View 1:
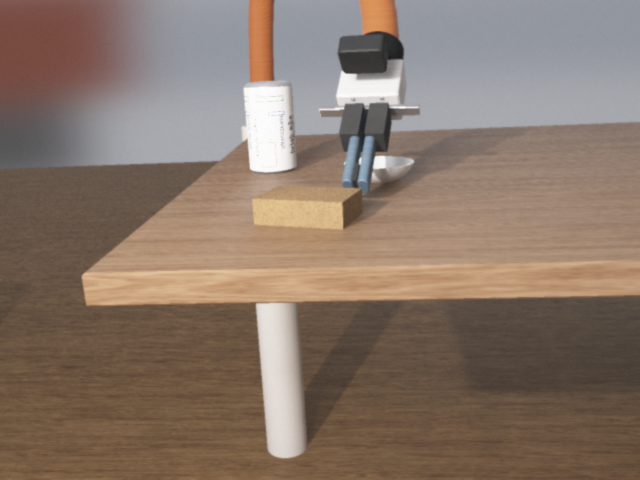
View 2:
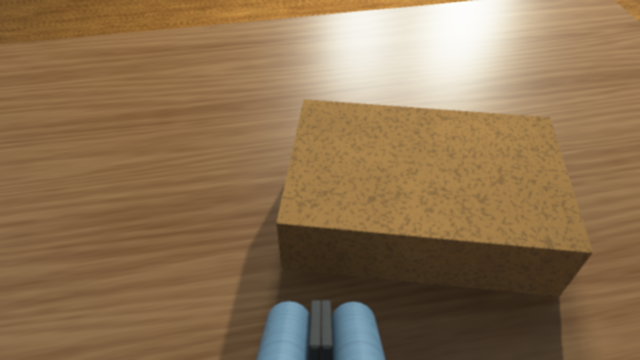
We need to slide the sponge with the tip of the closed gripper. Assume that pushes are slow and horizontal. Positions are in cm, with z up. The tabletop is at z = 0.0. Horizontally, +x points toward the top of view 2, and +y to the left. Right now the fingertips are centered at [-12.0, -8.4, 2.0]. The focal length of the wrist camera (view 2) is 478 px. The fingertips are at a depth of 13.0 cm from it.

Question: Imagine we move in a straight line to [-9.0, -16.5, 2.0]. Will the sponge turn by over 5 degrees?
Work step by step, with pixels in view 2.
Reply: The push goes from [320, 340] to [579, 248].
In view 2, it goes mostly right.
The center of mass is at [421, 189]. Projected to the push's height, it's at [424, 177].
The push's line passes below the center of mass.
Pushing right, below the center of mass, turns it counterclockwise.
Answer: Yes.

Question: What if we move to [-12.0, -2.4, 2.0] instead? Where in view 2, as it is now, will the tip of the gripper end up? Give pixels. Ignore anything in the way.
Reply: [98, 340]

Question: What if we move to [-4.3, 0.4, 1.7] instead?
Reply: [91, 149]

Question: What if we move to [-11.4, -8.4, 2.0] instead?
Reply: [320, 319]

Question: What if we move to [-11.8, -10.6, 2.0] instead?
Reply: [400, 333]

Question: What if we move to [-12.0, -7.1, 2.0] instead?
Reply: [271, 340]
